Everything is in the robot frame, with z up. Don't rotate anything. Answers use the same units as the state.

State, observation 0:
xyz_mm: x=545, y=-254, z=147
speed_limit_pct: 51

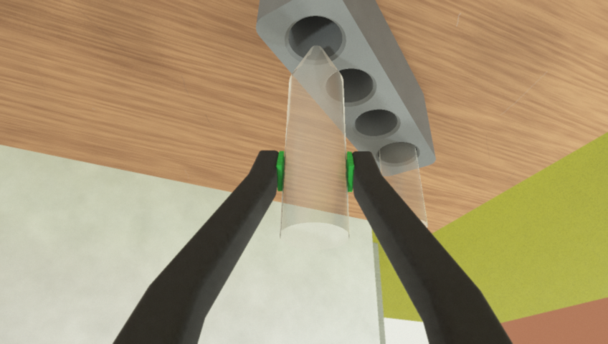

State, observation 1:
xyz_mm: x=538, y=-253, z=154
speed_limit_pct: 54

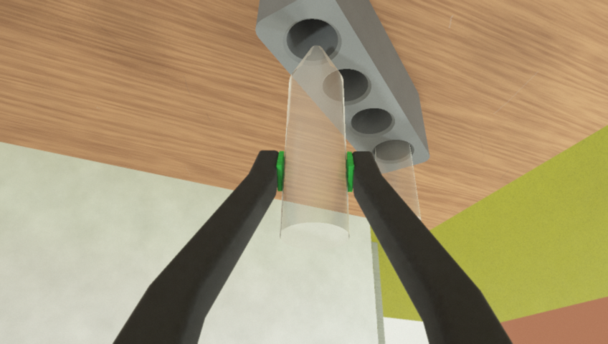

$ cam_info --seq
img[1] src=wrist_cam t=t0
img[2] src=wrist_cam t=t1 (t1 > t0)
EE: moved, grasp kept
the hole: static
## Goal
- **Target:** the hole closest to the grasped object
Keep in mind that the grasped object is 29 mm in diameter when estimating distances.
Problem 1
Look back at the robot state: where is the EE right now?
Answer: x=538, y=-253, z=154
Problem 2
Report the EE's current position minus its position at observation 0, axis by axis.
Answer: x=-7, y=1, z=7
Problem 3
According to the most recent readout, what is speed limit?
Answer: 54%
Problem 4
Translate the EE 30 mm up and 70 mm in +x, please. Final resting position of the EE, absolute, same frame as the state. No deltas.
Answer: x=608, y=-253, z=184
